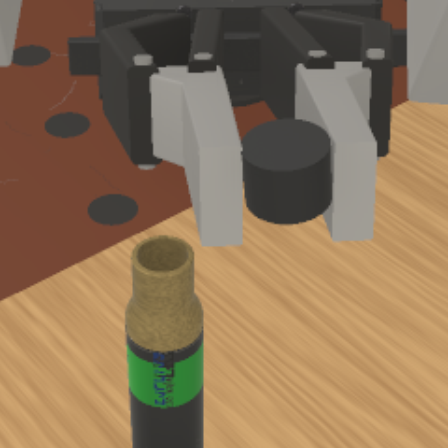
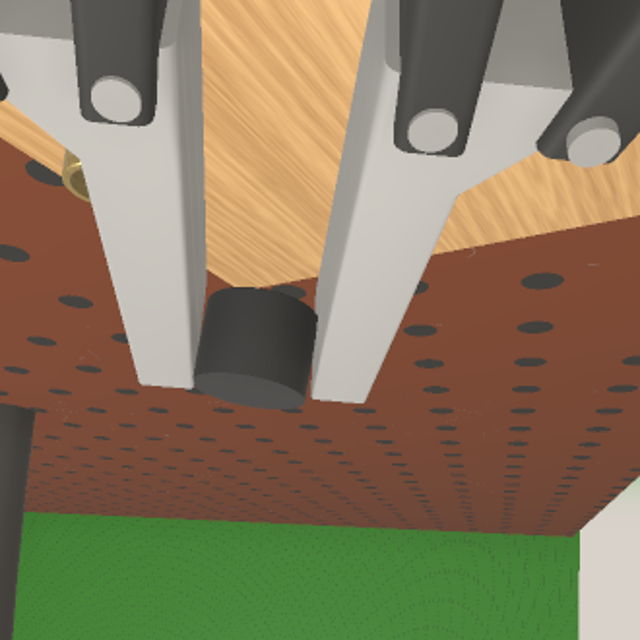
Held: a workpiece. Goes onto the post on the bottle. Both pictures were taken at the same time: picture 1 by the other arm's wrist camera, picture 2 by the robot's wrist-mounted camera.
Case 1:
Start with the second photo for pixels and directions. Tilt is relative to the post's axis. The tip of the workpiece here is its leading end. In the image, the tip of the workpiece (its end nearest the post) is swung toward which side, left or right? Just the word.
right
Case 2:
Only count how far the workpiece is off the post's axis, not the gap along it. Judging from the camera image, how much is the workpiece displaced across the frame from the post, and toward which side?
27.1 mm toward the right
